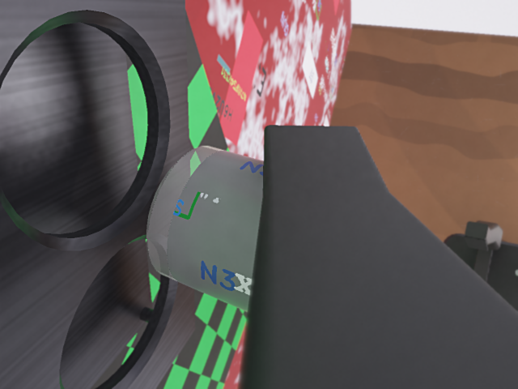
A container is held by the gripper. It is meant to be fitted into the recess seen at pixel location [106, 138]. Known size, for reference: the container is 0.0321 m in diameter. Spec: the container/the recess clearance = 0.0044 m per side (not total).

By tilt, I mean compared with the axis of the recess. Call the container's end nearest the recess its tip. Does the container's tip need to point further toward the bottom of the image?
Yes

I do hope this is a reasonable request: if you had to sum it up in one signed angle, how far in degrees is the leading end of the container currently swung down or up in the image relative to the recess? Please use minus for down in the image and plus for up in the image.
+4°

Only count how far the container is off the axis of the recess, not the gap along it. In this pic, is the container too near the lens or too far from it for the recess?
Too far

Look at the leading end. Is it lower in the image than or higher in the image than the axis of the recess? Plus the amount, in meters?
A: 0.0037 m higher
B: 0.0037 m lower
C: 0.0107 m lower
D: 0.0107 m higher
C

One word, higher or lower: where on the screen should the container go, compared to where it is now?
higher

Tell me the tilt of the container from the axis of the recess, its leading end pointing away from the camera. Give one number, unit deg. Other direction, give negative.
3

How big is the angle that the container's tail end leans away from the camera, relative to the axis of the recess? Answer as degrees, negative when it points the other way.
-3
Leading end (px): (186, 208)
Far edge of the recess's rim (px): (161, 158)
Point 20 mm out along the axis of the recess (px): (196, 157)
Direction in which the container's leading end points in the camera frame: [-0.90, -0.27, 0.33]
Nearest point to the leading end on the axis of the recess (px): (149, 147)
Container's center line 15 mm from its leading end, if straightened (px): (243, 223)
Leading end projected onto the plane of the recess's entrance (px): (150, 199)
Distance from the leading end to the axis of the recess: 0.0230 m
